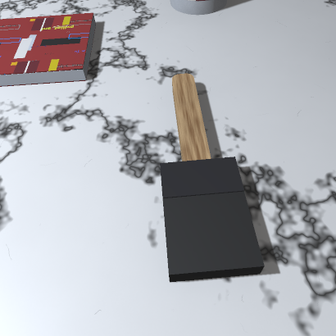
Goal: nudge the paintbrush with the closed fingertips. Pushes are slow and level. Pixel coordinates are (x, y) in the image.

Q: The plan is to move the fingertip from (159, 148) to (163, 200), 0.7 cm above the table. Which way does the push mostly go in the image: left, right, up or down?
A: down

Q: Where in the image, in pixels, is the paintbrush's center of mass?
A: (198, 172)

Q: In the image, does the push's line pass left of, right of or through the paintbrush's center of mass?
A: Left of it

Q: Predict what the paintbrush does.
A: It slides, and turns counterclockwise by about 15° (seen from above).
